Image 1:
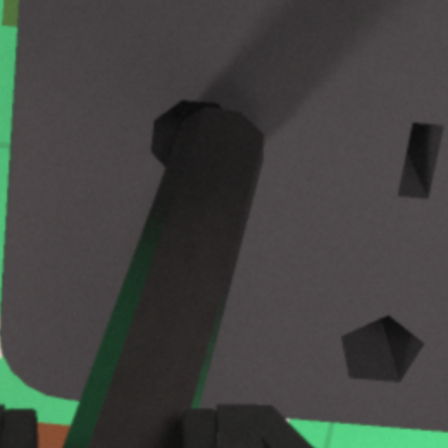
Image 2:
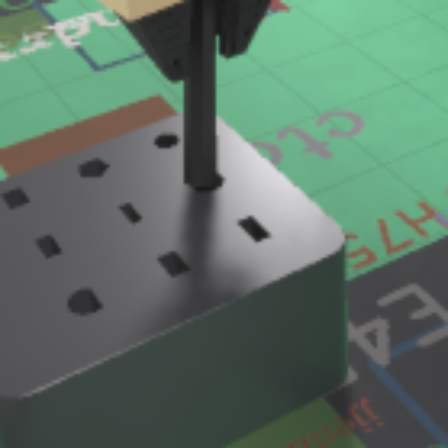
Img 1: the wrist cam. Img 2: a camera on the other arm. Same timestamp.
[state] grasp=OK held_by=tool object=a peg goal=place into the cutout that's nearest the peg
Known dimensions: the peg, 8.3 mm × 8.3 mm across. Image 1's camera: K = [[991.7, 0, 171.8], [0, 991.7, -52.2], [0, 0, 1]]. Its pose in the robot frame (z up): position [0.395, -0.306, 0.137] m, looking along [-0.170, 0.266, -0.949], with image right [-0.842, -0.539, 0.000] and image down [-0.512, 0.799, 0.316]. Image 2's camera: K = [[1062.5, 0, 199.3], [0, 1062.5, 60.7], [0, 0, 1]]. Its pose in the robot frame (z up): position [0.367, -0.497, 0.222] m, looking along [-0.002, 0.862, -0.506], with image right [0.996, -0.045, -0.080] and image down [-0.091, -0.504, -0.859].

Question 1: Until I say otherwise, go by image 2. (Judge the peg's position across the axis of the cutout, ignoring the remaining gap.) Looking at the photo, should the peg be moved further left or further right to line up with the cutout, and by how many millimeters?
Further right, 1.9 mm

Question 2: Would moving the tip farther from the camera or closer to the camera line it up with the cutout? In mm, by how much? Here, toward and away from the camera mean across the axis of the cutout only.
farther, 2.3 mm

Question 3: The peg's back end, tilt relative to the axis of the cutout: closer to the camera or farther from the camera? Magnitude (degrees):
farther, 20 degrees

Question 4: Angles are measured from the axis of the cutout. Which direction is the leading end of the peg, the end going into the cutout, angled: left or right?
left
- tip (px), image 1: [223, 140]
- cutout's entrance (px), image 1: [195, 140]
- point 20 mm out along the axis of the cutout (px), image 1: [200, 260]
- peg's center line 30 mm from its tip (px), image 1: [138, 411]
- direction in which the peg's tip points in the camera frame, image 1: [0.26, -0.53, 0.81]
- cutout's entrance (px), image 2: [207, 181]
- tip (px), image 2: [200, 182]
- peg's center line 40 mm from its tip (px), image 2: [199, 36]
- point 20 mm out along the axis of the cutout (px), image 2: [201, 121]
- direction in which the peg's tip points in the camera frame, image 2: [0.01, 0.99, 0.17]
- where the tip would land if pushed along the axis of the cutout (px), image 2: [201, 187]
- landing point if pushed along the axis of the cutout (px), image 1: [222, 132]
